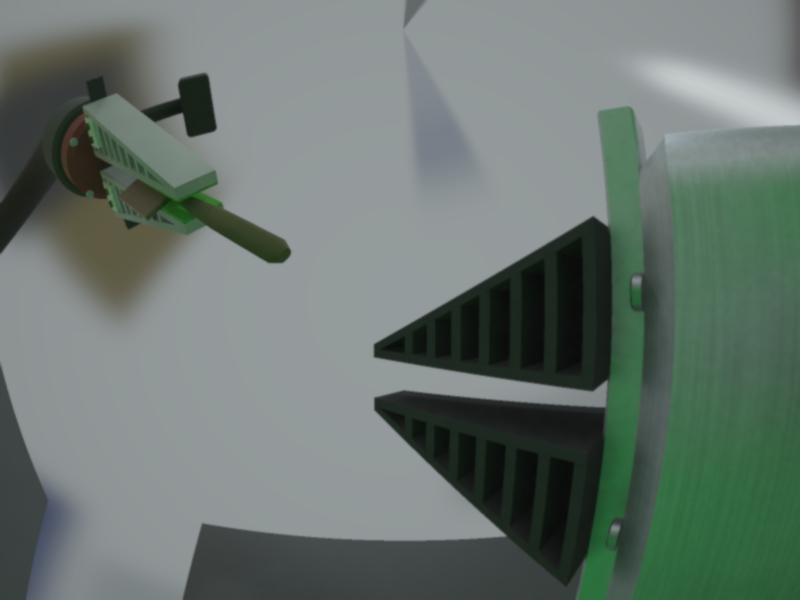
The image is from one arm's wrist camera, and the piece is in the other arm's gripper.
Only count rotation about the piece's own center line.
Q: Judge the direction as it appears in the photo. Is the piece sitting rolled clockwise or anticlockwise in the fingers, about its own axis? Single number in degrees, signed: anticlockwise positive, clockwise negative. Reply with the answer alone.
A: 18

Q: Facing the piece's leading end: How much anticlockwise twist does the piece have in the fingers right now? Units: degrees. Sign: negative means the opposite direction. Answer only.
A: 18

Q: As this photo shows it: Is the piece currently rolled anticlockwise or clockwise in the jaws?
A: Anticlockwise
